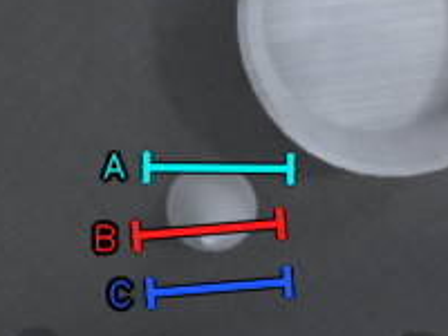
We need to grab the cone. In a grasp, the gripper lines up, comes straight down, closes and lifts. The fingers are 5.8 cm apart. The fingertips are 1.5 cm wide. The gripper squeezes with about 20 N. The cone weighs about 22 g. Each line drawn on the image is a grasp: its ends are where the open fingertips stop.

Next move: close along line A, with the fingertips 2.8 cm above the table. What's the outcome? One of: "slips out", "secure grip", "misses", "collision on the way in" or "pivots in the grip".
misses
